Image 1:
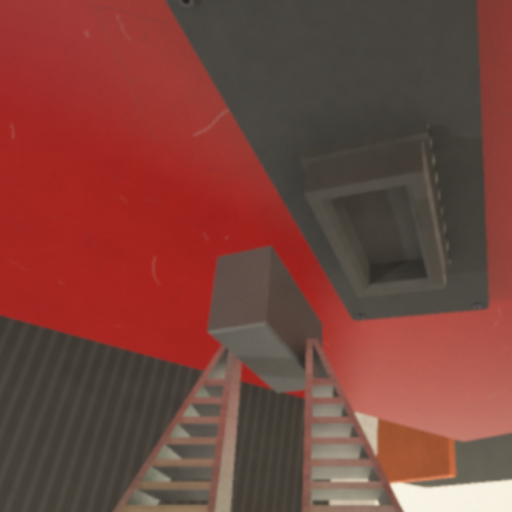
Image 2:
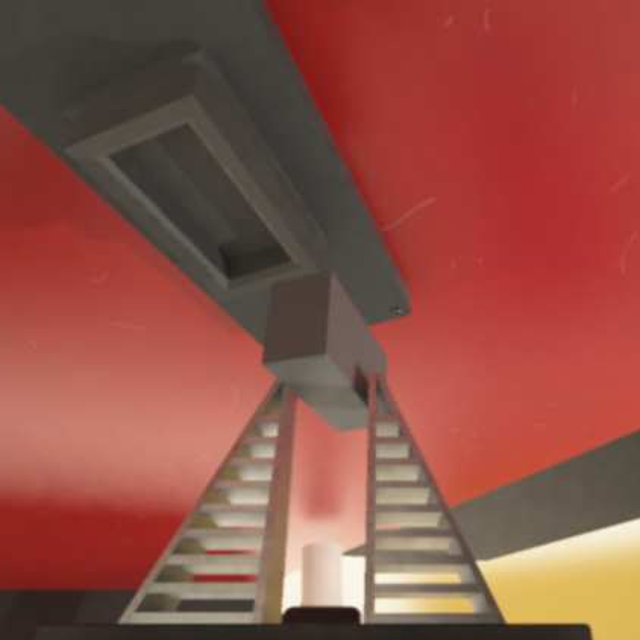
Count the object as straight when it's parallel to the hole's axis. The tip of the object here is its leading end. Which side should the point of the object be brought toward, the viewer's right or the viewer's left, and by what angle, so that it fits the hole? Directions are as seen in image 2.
The viewer's left, 4°
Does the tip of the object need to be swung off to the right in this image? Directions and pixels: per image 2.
No.
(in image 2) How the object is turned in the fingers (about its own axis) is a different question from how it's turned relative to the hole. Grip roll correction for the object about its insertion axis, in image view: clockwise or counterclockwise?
clockwise
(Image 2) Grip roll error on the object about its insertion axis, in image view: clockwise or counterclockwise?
counterclockwise
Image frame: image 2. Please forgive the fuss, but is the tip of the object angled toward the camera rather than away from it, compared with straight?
Yes
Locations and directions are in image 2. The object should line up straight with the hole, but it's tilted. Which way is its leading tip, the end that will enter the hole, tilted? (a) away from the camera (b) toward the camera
b
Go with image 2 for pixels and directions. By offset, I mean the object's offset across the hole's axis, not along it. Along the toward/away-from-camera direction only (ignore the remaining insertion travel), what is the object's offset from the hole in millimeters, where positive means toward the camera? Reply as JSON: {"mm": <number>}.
{"mm": -4.5}
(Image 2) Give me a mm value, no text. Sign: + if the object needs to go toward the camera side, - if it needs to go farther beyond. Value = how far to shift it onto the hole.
4.5
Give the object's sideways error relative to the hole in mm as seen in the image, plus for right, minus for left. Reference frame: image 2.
+34.6 mm
